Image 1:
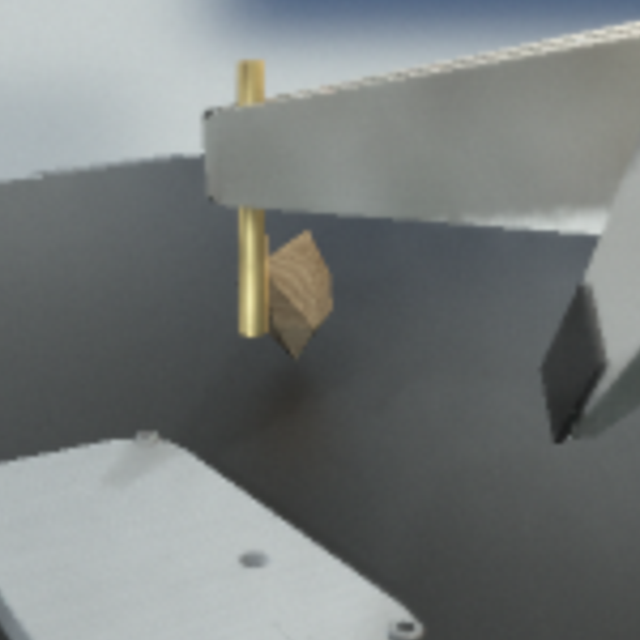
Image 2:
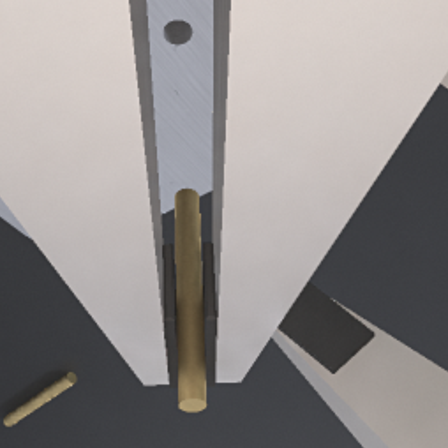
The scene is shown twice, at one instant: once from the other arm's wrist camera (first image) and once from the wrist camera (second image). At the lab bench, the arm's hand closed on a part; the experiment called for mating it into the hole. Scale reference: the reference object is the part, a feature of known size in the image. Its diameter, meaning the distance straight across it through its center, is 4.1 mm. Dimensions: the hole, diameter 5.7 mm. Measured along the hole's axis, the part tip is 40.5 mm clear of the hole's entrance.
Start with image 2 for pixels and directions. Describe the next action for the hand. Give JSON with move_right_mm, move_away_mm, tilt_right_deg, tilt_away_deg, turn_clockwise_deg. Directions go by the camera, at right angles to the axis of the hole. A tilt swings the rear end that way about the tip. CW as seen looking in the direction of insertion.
{"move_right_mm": -0.7, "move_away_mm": -0.2, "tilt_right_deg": 0, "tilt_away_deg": 0, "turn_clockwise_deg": 0}
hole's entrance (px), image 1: (255, 560)
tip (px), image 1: (252, 332)
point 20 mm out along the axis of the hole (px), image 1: (254, 452)
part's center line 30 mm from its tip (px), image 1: (251, 131)
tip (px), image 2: (186, 196)
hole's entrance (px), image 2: (177, 32)
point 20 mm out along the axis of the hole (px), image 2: (180, 108)
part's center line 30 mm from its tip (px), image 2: (191, 349)
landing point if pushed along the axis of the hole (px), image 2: (181, 33)
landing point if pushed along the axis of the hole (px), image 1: (254, 562)
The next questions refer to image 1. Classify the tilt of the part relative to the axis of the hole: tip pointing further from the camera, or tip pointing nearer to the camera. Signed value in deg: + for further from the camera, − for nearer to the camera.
0
